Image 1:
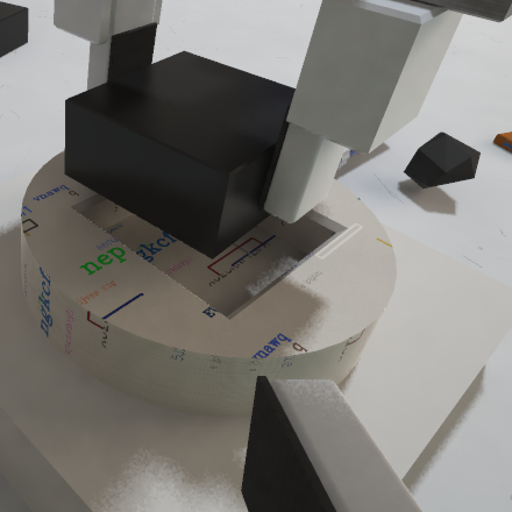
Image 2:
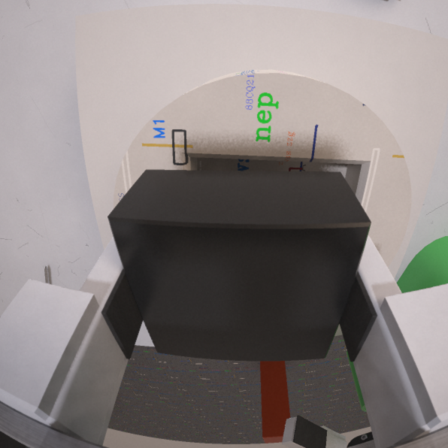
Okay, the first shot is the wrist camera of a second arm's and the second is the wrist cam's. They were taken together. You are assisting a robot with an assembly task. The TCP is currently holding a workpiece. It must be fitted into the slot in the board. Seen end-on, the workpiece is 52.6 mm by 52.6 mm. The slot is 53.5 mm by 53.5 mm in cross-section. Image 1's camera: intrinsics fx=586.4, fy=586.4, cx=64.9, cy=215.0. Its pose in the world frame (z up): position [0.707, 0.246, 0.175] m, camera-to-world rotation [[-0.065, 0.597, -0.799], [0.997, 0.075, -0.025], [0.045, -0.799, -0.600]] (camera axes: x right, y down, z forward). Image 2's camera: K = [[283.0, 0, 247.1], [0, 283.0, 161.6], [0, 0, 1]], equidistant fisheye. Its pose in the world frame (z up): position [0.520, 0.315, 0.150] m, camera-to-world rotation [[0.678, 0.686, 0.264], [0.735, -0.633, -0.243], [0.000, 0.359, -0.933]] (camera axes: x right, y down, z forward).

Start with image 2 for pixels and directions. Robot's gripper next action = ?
Roll the workpiece 3 deg clockwise, as seen from its rear end. Move the workpiece 9.6 mm to the right and 2.5 mm away from the viewer. Then slide it straight in.
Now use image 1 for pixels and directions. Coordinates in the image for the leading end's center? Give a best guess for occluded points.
[190, 178]
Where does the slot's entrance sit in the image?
[208, 217]
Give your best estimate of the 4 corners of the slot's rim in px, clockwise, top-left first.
[79, 207], [194, 151], [338, 227], [228, 311]
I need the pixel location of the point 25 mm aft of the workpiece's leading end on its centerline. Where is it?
[202, 101]
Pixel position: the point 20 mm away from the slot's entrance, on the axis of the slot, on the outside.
[222, 159]
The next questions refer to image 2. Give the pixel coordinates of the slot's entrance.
[272, 237]
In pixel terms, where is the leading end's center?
[242, 248]
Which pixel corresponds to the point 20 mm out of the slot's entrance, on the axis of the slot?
[277, 279]
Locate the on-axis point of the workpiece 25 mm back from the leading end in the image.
[238, 312]
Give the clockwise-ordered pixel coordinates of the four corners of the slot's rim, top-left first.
[188, 159], [364, 166], [331, 290], [196, 288]
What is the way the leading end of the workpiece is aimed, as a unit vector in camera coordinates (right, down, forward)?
[0.03, -0.38, 0.92]
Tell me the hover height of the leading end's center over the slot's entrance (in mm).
7.9 mm
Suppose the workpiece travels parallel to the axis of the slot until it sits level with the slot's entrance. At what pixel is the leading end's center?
[243, 233]
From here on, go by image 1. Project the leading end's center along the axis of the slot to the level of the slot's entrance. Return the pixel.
[185, 200]
